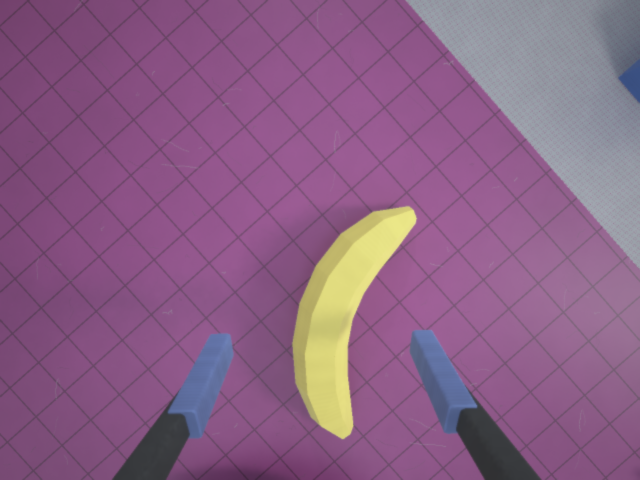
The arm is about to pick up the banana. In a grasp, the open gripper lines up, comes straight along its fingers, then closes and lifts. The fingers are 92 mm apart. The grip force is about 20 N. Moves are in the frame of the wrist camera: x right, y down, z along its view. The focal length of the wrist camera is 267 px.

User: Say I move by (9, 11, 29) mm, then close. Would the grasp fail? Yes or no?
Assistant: No

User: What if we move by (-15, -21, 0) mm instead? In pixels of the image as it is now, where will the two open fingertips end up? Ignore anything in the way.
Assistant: (202, 304) and (380, 301)

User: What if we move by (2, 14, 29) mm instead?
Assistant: (250, 349) and (398, 346)

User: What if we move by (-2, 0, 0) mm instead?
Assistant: (228, 344) and (406, 341)

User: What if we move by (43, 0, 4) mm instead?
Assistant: (316, 342) and (489, 338)

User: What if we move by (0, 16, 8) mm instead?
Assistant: (237, 367) and (405, 364)

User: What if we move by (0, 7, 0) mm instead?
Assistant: (232, 358) and (410, 355)

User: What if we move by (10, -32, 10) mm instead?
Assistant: (256, 279) and (422, 276)
